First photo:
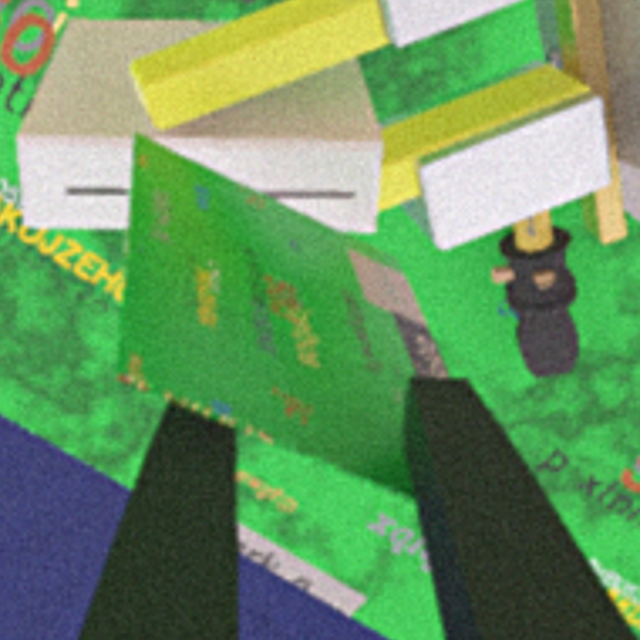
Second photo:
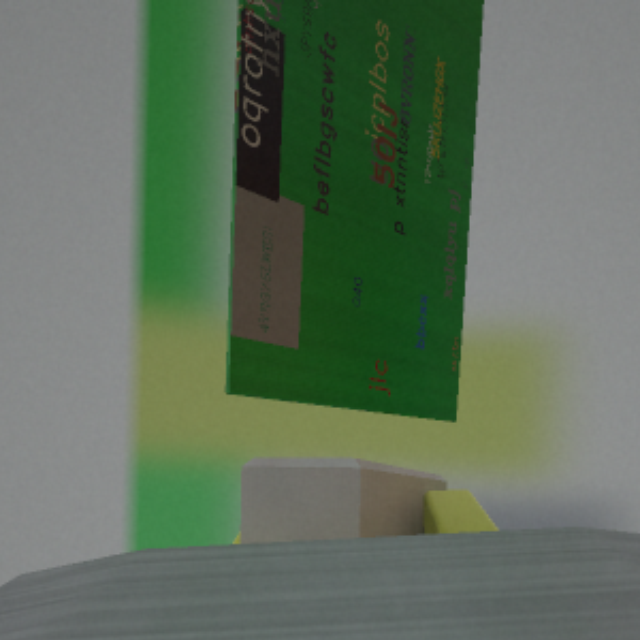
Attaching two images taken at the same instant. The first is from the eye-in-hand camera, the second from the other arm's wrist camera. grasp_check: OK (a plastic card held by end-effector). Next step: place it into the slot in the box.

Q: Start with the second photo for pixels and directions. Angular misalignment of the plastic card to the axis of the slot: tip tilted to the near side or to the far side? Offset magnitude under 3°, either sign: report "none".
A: far side

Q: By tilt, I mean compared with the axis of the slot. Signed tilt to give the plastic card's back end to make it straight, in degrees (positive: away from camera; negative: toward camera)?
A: +4°

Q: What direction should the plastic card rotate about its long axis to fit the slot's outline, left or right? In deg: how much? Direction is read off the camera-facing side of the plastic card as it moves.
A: 27° right

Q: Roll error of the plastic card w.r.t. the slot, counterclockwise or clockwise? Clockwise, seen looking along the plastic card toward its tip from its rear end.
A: clockwise

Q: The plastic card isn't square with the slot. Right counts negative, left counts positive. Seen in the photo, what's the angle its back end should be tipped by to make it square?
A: 2°

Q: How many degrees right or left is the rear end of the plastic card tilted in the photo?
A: 2° right.

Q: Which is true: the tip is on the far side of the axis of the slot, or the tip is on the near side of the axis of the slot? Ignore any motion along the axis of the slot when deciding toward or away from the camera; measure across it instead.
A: near side

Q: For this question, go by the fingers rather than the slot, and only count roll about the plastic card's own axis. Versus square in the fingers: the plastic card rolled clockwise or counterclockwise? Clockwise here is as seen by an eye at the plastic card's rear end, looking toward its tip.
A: clockwise
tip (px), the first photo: (269, 198)
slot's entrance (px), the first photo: (210, 193)
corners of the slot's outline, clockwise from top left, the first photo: (68, 186), (352, 191), (351, 199), (68, 195)
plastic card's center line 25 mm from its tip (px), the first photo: (282, 253)
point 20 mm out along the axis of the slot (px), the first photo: (208, 238)
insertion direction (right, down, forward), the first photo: [0.01, -0.51, 0.86]
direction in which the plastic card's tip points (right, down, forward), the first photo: [-0.04, -0.47, 0.88]
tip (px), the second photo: (361, 410)
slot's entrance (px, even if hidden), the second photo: (361, 467)
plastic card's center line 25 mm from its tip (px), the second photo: (368, 261)
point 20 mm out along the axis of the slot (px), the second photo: (363, 362)
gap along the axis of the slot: 0.94 cm
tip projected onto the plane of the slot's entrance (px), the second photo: (359, 464)
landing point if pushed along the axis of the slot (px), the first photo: (267, 178)
